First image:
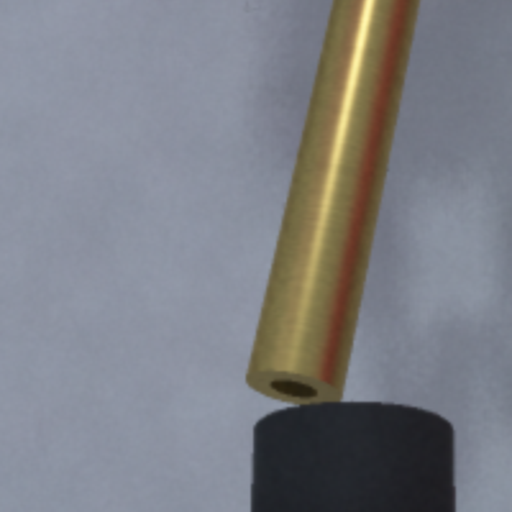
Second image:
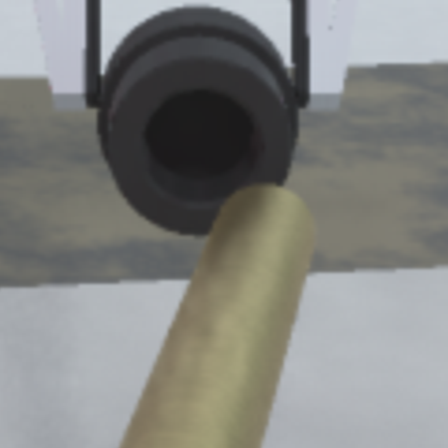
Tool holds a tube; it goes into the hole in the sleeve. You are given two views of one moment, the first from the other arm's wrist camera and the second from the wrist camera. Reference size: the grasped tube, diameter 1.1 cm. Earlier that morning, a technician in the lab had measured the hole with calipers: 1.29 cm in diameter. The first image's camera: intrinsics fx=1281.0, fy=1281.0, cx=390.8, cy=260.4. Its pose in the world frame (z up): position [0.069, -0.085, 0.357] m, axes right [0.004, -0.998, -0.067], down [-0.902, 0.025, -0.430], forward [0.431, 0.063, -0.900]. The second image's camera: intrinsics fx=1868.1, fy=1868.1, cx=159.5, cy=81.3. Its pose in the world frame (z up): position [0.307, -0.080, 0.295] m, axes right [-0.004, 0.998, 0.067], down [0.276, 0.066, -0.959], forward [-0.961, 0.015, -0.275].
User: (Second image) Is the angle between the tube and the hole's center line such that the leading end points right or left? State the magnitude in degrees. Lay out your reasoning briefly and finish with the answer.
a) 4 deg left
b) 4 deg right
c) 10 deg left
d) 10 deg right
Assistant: Leading end at (265, 232)
30 mm back along its center line: (228, 341)
If it were straight, that would be at (283, 327)
The difference has a component of 56.7 px left
At about 10.83 px/mm, that's 56.7 / 10.83 = 5.2 mm
Its tail end leans asin(5.2 / 30) = 10° that way, so its leading end points right
Answer: d

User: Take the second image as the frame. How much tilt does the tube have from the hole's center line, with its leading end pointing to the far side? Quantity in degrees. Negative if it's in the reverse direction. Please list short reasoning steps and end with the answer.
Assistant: Leading end at (265, 232)
30 mm back along its center line: (228, 341)
If it were straight, that would be at (283, 327)
The difference has a component of 7.6 px to the far side
At about 10.26 px/mm, that's 7.6 / 10.26 = 0.7 mm
Its tail end leans asin(0.7 / 30) = 1° that way, so its leading end points to the near side
Answer: -1

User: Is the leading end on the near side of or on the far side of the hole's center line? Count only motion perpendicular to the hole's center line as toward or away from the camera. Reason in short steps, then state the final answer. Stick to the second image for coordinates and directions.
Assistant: The second image: leading end at (265, 232), hole at (200, 148)
The first image: leading end at (293, 389), hole at (354, 427)
Let g be the gap along the axis, d the offset away from the second image's camera, and s the offset to the right in the second image
s ≈ 5.7 mm
In the second image it looks 9.7 mm out along the axis: 0.25 g + 0.97 d - 0.05 s = 9.7
In the first image it looks 4.1 mm out along the axis: 0.97 g - 0.25 d + 0.03 s = 4.1
Solving: g = 6.3 mm, d = 8.7 mm
Answer: Far side
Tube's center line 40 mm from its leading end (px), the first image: (358, 85)
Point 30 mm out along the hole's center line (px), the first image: (356, 165)
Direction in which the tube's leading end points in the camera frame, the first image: [-0.17, 0.90, -0.41]
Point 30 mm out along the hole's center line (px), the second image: (207, 226)
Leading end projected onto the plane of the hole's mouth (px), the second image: (262, 216)
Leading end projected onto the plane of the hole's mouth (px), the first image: (292, 445)

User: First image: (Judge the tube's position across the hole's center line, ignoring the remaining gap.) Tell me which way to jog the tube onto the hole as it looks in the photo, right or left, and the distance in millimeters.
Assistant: Right, 6.5 millimeters

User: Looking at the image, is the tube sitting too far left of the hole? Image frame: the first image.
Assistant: Yes
